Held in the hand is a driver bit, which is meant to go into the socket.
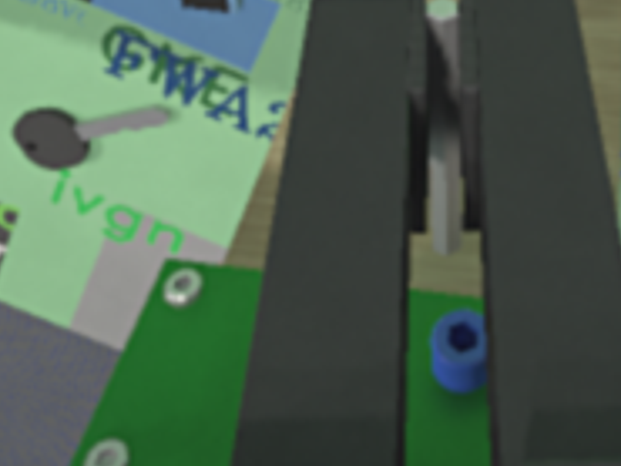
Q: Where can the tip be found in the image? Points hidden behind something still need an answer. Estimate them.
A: (446, 243)
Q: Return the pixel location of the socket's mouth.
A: (462, 336)
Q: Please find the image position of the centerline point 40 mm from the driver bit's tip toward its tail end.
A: (442, 21)
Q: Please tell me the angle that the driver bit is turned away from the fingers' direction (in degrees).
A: 88°
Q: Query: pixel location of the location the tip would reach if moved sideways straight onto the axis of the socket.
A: (461, 245)
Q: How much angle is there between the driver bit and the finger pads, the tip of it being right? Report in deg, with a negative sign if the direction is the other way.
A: 0
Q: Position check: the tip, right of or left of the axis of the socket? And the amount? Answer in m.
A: left, 0.0021 m
